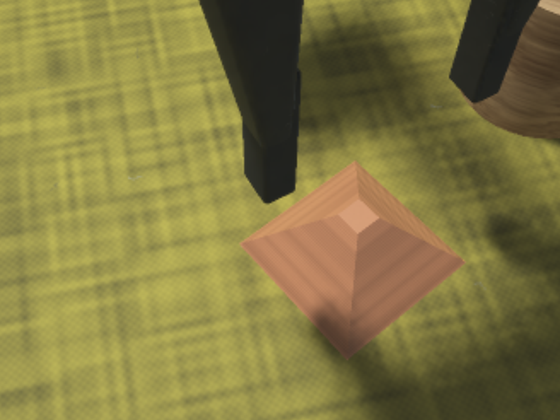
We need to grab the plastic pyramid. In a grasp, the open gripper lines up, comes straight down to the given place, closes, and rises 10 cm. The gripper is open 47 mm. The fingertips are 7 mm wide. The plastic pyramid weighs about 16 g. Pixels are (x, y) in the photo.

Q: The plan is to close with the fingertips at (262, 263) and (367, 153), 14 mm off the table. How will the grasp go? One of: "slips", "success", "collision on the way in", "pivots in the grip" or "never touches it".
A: slips
